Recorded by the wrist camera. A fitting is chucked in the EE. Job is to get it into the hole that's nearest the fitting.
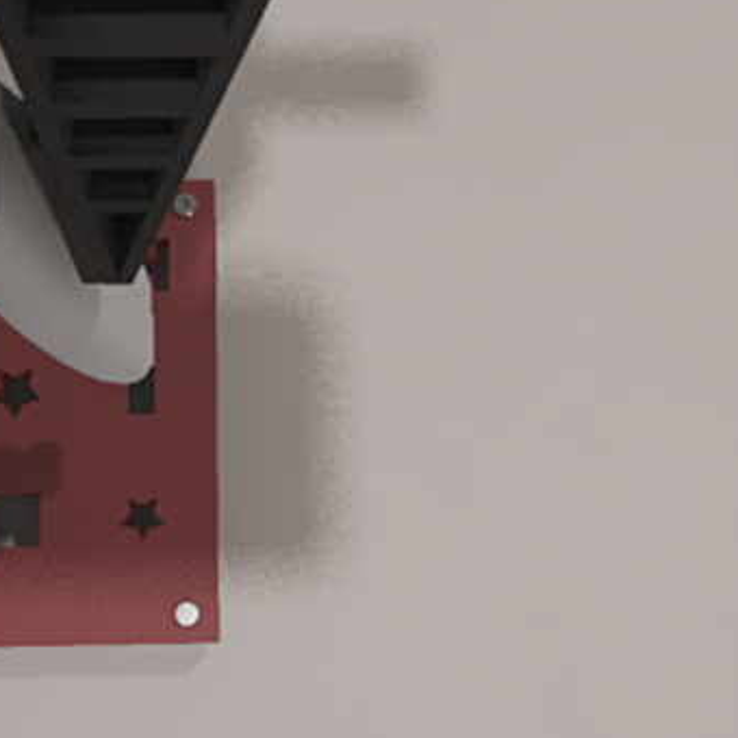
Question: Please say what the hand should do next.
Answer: Tilt the fitting's tail end 6° right, pivoting on its tip. Move the fitting 3.9 mm left and 1.9 mm down in the image. Then push it straight in.

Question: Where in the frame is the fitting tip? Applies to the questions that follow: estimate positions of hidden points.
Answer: (141, 342)

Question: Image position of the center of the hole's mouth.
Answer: (142, 389)

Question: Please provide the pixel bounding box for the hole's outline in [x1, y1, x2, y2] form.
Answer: [128, 365, 155, 414]

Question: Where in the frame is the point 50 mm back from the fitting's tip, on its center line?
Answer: (35, 232)

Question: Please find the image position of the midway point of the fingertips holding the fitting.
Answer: (36, 225)

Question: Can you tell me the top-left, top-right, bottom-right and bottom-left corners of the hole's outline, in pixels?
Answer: (128, 365), (155, 365), (155, 414), (128, 414)

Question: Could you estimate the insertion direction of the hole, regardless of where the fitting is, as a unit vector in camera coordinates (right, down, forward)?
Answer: [-0.02, 0.10, 0.99]

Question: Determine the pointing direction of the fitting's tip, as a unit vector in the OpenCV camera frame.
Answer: [0.08, 0.11, 0.99]

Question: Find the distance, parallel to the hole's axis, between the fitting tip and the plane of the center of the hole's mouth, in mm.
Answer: Can't tell exactly when looking along the axis: probably 9 to 30 mm. A side view would help.

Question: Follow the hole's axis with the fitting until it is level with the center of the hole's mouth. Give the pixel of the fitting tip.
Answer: (163, 379)

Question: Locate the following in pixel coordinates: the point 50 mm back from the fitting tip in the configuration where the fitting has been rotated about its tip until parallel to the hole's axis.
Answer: (77, 234)
